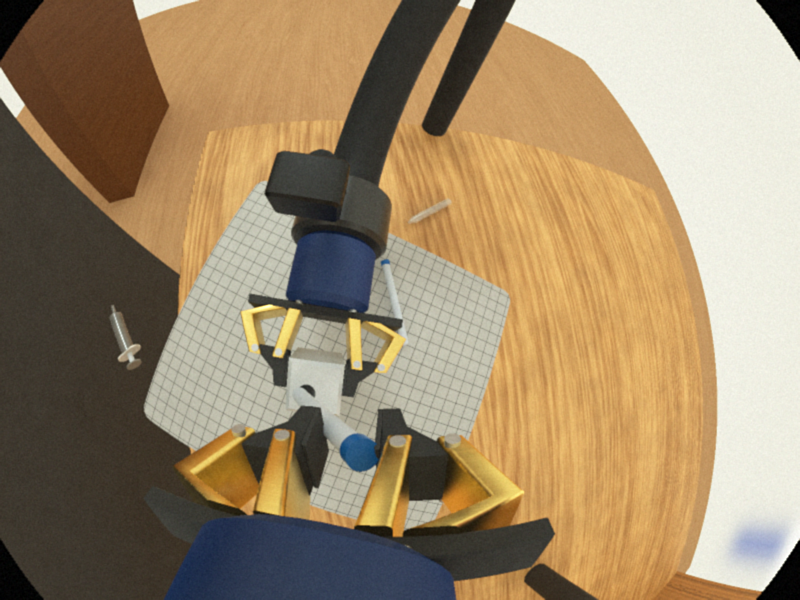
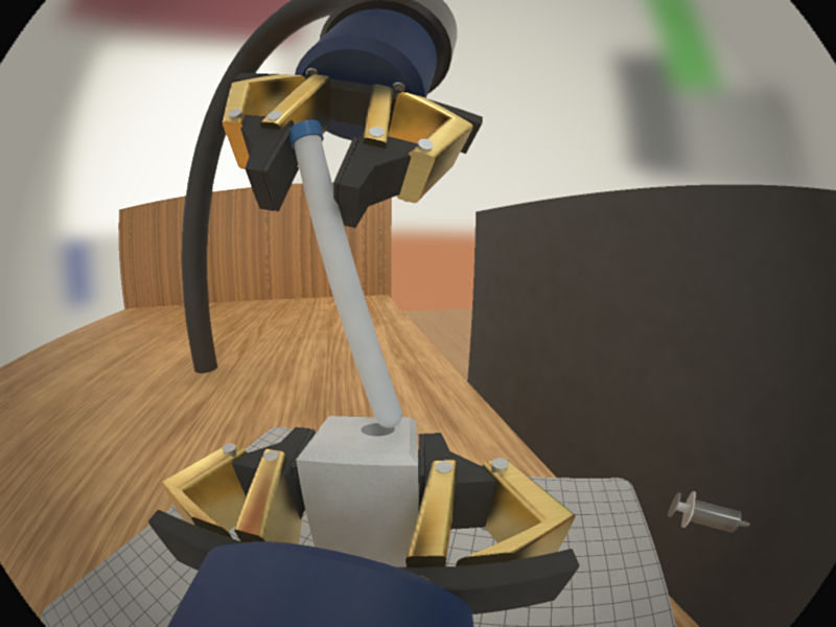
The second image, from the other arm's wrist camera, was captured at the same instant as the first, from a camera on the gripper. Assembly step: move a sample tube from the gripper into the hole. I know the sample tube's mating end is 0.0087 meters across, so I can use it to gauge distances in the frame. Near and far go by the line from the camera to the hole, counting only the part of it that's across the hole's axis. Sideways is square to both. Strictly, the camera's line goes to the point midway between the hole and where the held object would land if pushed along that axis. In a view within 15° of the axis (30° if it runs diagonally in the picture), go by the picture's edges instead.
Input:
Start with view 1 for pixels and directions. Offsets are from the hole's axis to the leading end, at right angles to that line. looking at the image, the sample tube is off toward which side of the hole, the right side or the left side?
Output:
the left side
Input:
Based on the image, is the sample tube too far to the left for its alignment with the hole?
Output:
Yes
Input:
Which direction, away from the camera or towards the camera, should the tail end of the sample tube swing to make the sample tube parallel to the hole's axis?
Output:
away
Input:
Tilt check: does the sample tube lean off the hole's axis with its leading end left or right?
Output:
left
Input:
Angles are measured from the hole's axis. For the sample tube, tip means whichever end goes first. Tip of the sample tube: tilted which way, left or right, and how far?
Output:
13.6° to the left
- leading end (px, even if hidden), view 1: (298, 393)
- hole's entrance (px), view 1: (306, 393)
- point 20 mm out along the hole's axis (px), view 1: (303, 403)
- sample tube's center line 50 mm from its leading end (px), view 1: (318, 414)
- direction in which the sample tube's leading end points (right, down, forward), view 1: [-0.50, 0.12, 0.86]
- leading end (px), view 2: (392, 425)
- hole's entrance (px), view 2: (378, 429)
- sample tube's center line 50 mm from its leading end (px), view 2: (342, 275)
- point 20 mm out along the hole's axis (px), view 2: (375, 370)
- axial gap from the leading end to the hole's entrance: 1.3 mm
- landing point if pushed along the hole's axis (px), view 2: (392, 429)
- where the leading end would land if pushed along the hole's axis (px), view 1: (298, 392)
